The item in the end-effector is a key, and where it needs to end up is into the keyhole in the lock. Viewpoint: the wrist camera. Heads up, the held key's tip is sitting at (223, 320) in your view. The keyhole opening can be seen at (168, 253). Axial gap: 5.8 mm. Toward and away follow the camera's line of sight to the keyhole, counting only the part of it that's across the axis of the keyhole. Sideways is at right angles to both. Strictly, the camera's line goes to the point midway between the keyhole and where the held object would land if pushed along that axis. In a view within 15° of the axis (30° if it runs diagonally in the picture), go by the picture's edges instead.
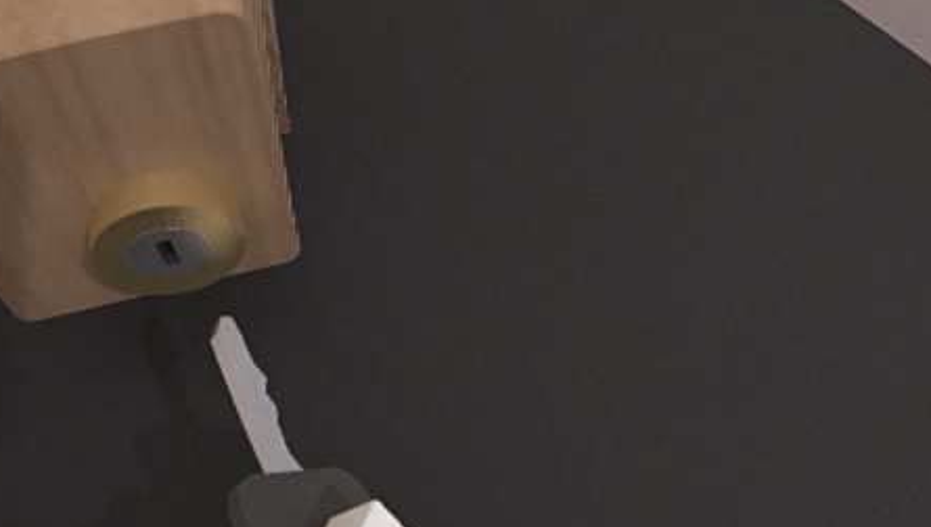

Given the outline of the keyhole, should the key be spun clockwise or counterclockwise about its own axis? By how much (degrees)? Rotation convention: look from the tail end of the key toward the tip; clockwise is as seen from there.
41 deg clockwise

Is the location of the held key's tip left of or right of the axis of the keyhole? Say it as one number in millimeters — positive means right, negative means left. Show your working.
Tip at (223, 320), keyhole at (168, 253)
Gap along the axis ≈ 5.8 mm
Pushed straight in, it lands at (217, 284)
Its miss has a component of 44.2 px right
Scale that way ≈ 6.85 px/mm
Offset = 44.2 / 6.85 = 6.5 mm
Answer: 6.5

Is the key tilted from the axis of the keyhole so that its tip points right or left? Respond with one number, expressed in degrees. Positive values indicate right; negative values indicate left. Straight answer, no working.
-10

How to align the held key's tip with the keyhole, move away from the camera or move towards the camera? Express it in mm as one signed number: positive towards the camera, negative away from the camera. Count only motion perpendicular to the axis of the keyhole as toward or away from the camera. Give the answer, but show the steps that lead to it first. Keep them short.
Tip at (223, 320), keyhole at (168, 253)
Gap along the axis ≈ 5.8 mm
Pushed straight in, it lands at (217, 284)
Its miss has a component of 36.6 px away from the camera
Scale that way ≈ 3.75 px/mm
Offset = 36.6 / 3.75 = 9.8 mm
Answer: 9.8

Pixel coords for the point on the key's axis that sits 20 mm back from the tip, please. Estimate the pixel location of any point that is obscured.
(275, 447)

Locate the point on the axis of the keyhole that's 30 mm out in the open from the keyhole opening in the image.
(205, 471)

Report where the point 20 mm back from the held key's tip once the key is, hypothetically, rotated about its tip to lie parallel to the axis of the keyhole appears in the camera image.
(251, 455)
